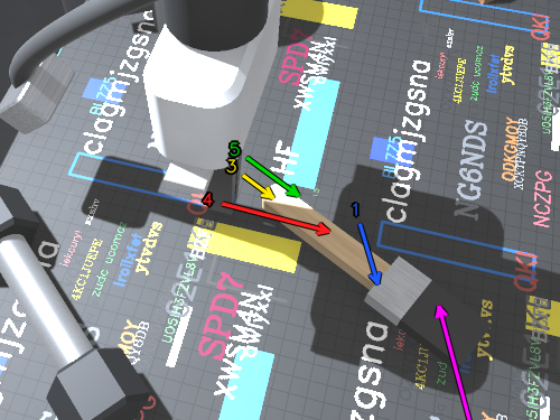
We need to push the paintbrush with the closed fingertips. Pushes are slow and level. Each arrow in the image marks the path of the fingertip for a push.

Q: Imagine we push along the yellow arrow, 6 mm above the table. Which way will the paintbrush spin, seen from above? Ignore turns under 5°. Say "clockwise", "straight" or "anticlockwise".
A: straight
